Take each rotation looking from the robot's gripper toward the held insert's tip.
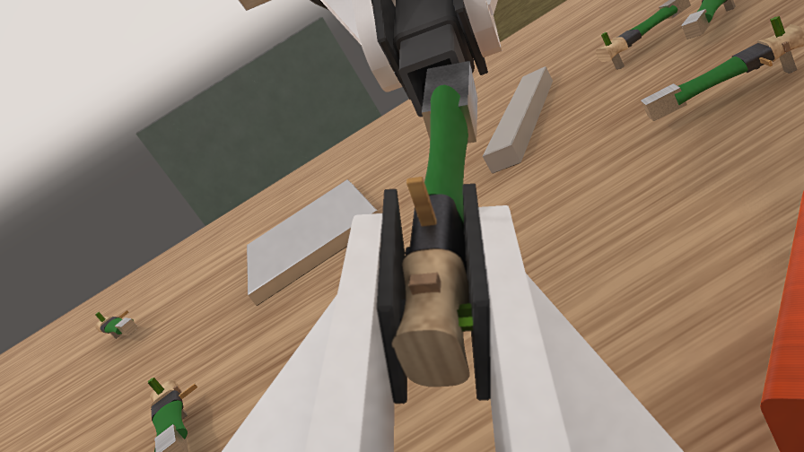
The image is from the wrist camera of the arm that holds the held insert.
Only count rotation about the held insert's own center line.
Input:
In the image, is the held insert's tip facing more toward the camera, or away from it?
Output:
Away
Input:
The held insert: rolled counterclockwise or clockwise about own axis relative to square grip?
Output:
Counterclockwise
